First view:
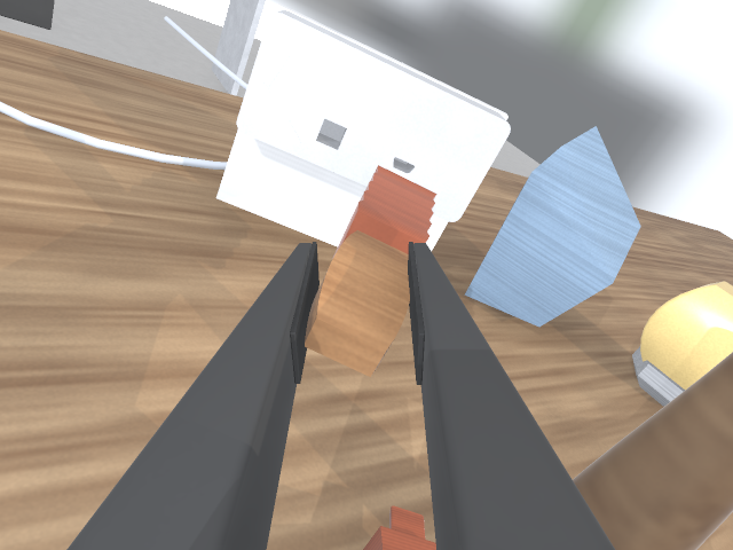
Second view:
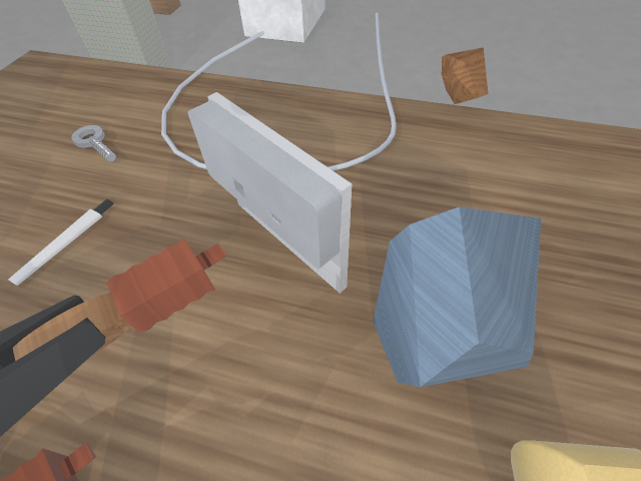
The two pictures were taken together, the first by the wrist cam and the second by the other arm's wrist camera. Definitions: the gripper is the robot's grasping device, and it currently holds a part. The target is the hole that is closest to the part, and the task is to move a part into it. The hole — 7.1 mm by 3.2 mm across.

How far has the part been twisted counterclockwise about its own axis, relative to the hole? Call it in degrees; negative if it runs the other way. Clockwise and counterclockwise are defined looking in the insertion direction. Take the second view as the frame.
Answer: 0

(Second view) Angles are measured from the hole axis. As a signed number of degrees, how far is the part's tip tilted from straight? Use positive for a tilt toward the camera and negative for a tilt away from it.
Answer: +7°

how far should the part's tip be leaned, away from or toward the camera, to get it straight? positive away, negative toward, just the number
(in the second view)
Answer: +7°

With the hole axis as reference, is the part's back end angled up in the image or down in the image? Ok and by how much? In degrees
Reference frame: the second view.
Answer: up, 5°

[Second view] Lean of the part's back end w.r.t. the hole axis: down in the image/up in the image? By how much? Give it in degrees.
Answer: up, 5°

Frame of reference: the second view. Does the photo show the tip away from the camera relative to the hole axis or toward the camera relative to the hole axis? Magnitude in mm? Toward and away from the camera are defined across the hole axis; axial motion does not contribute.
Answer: away, 1.4 mm

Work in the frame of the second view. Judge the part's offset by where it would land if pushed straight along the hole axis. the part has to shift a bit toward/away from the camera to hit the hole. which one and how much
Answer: toward, 1.4 mm

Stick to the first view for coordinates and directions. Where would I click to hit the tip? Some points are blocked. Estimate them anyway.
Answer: [399, 192]

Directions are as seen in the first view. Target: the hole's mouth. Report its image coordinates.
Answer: [402, 166]

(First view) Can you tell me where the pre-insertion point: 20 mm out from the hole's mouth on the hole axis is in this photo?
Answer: [405, 188]

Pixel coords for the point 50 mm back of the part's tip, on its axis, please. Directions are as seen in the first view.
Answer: [368, 280]

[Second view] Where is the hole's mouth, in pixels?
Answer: [275, 218]

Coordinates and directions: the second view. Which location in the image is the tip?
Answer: [223, 250]

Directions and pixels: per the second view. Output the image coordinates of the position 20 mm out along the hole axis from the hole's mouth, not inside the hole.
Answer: [234, 247]

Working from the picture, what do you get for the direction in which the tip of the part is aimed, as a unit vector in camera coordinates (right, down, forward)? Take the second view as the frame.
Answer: [0.81, -0.50, 0.29]

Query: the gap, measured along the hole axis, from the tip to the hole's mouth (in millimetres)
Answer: 23.9 mm

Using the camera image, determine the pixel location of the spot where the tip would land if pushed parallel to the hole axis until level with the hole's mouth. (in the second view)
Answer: [272, 216]

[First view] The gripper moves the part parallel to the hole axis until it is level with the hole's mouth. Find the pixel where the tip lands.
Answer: [396, 164]

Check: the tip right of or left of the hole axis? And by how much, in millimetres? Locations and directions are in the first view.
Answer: left, 1.8 mm
